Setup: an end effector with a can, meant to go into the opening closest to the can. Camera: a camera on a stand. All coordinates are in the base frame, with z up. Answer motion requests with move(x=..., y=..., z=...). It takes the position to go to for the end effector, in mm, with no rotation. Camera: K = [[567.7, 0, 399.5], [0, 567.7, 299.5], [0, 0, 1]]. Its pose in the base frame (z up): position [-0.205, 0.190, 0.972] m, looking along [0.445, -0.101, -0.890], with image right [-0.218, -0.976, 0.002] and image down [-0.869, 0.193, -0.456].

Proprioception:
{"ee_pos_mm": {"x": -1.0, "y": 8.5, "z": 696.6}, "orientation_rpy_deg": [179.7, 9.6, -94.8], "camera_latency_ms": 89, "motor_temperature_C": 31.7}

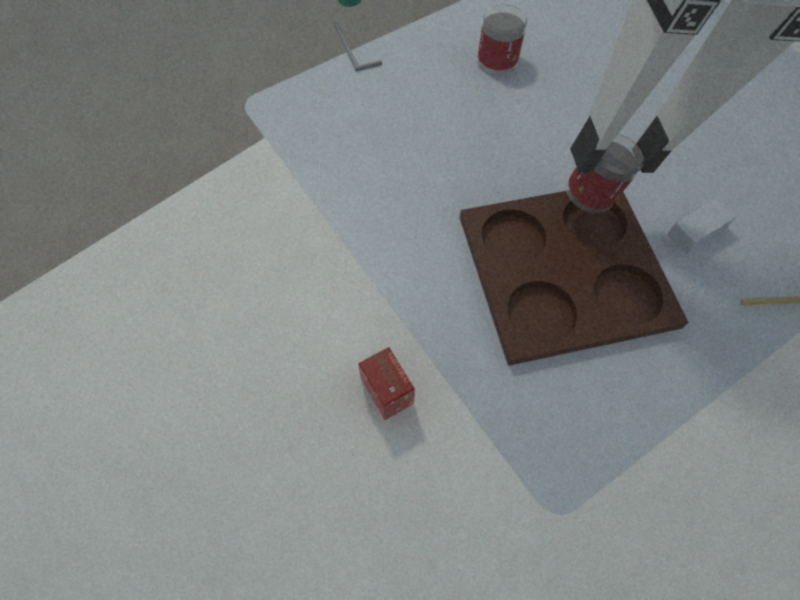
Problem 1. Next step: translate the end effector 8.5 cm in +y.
move(x=-1.0, y=93.5, z=696.6)
